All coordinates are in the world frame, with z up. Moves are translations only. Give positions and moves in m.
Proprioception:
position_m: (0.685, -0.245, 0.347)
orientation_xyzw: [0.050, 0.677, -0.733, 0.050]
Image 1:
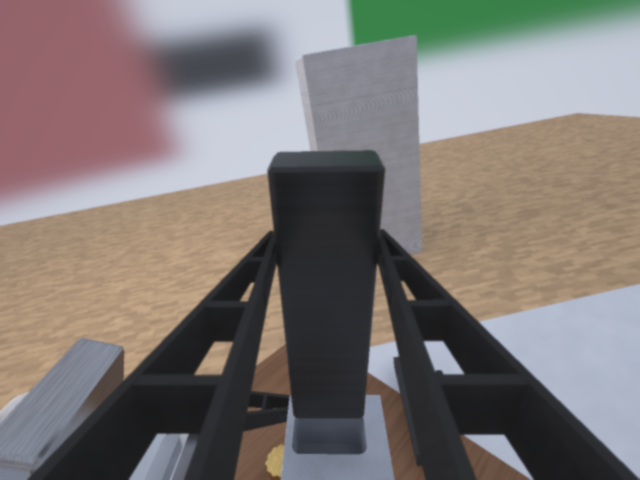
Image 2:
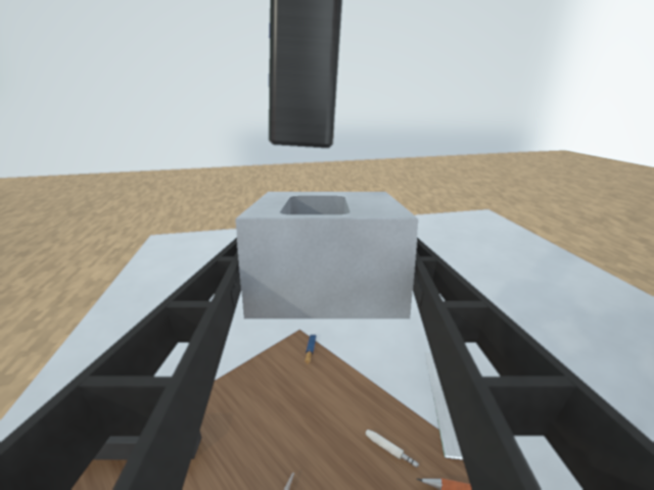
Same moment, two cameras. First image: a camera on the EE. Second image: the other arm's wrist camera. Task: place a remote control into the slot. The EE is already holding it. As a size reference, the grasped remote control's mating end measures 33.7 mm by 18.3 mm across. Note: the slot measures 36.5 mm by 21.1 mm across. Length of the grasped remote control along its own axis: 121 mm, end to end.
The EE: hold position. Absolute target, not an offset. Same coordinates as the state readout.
(0.685, -0.245, 0.347)
